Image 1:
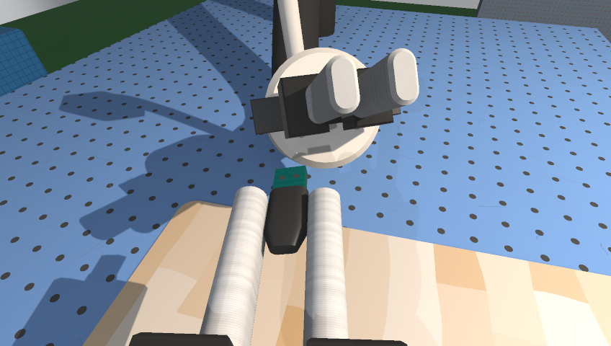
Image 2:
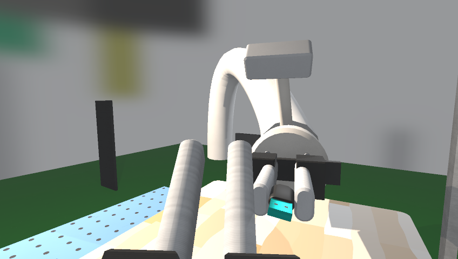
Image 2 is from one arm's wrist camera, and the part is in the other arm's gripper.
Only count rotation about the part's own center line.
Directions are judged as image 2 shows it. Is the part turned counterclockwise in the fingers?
No
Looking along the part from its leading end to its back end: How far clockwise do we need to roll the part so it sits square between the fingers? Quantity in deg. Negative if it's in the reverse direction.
-10
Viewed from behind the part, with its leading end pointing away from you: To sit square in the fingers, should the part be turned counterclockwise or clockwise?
Clockwise
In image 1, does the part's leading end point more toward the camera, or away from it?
Away
